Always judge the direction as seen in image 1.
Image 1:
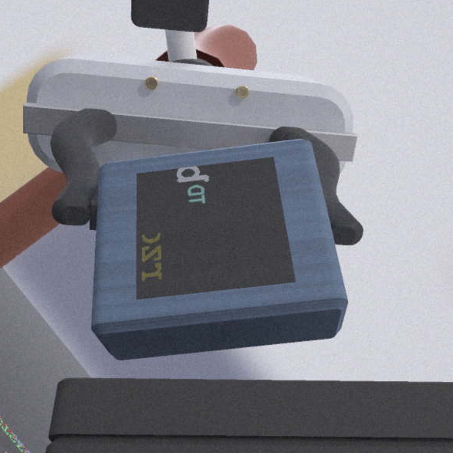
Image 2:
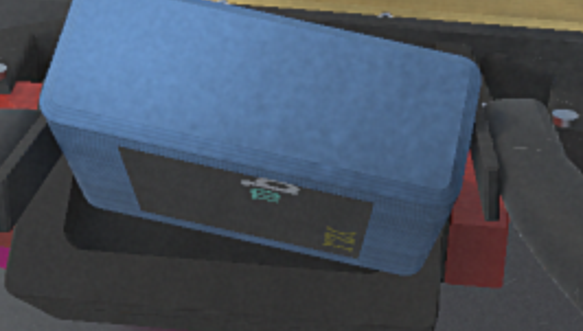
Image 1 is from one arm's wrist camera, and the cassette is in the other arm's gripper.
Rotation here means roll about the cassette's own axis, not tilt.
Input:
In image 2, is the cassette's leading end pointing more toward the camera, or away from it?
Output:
Away

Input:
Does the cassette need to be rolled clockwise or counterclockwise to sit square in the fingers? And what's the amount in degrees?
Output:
13° clockwise
